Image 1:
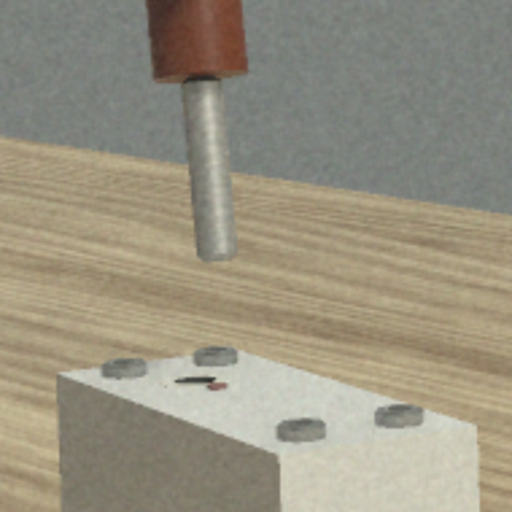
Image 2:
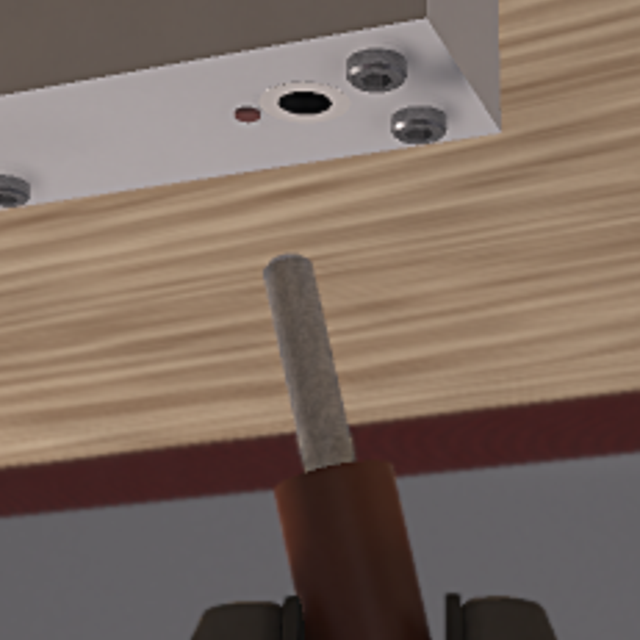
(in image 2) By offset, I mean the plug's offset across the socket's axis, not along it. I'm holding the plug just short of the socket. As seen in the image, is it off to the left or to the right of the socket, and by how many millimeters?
To the left, 1.5 mm

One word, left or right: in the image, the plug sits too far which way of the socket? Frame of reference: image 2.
left

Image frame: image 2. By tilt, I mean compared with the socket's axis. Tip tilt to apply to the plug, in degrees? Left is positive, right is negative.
-11°

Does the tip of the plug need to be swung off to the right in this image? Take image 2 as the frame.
Yes.

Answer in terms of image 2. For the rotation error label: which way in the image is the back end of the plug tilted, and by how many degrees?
Right, 11°

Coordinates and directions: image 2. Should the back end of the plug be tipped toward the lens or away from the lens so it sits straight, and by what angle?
Away from the lens, 3°

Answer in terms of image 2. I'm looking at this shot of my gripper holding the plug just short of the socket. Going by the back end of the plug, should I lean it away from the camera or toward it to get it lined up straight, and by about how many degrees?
Away from the camera, 3°

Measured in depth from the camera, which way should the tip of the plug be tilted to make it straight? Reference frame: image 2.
Toward the camera

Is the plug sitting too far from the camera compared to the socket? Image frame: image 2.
Yes

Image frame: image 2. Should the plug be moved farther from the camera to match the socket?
No

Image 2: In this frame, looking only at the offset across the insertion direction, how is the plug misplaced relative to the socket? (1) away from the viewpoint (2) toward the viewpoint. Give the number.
1
